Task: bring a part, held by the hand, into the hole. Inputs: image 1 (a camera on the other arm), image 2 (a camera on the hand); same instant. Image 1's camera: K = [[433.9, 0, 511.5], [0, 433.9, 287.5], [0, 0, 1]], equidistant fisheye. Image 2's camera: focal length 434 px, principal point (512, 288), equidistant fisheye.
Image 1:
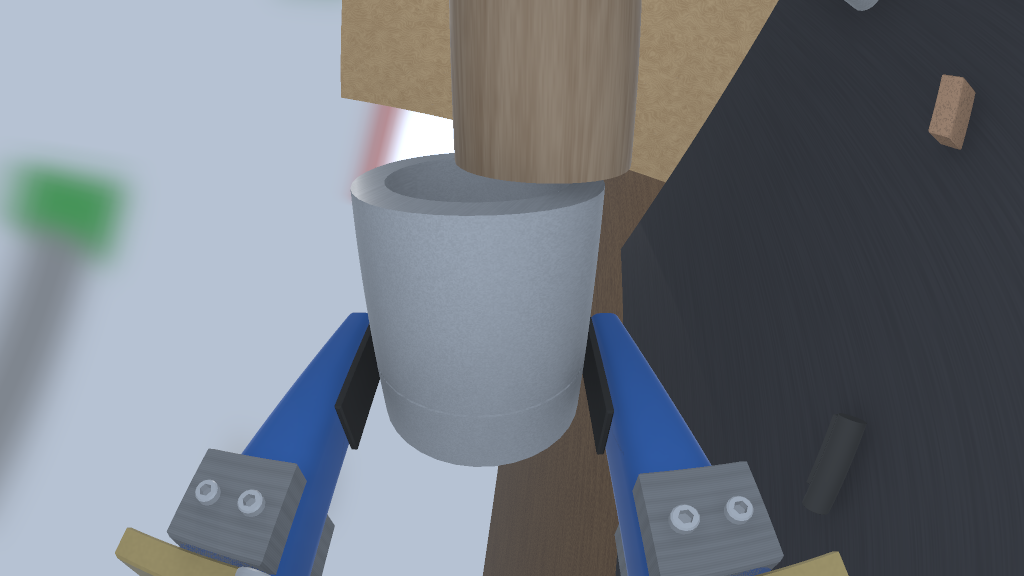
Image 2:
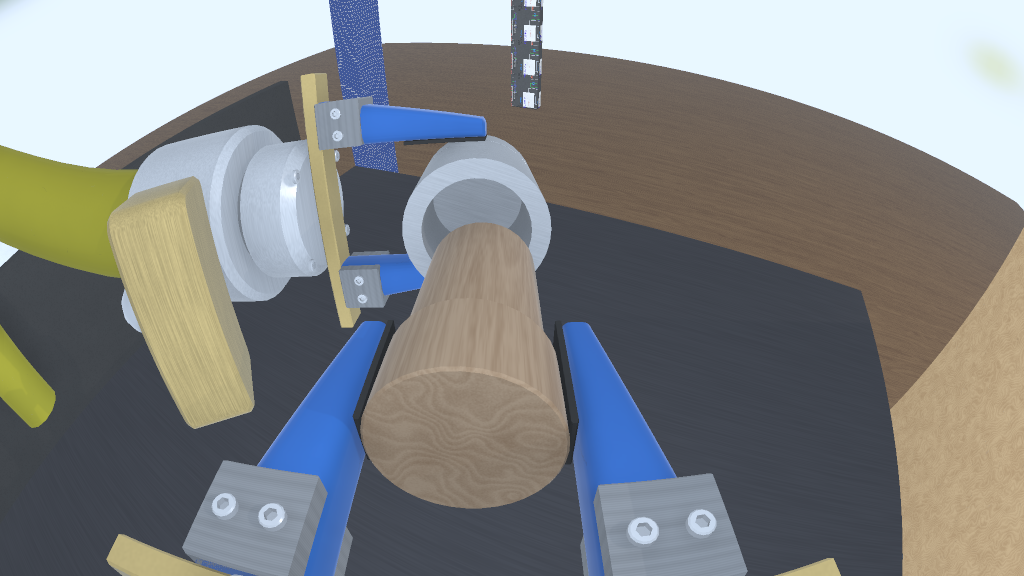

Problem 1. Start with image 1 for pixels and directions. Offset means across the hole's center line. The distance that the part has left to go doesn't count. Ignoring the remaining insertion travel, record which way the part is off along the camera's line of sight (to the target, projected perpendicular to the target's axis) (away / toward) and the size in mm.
Away, 1 mm
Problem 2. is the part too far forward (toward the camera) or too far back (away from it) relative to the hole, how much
too far back, 1 mm
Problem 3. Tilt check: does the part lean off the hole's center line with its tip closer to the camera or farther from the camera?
farther
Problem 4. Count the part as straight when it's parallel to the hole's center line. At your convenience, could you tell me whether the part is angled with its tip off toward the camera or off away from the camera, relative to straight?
Away
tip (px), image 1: (543, 157)
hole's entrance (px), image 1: (477, 175)
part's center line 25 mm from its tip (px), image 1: (545, 15)
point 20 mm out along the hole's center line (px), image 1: (477, 61)
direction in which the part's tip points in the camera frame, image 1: [0.00, 0.85, 0.53]
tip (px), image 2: (482, 271)
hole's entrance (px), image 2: (476, 232)
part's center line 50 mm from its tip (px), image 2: (471, 376)
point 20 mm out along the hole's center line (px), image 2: (476, 259)
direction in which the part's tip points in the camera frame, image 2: [-0.01, -0.45, 0.89]
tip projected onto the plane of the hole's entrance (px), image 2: (482, 266)
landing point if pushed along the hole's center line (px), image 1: (542, 174)
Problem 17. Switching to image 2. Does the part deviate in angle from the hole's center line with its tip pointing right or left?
right
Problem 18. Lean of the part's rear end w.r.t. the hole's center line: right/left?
left
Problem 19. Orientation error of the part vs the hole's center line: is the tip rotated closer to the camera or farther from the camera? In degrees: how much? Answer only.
farther, 1°
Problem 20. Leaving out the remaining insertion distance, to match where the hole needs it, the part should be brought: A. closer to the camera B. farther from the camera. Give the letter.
A
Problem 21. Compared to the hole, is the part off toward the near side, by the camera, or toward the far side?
Toward the far side, 11 mm.
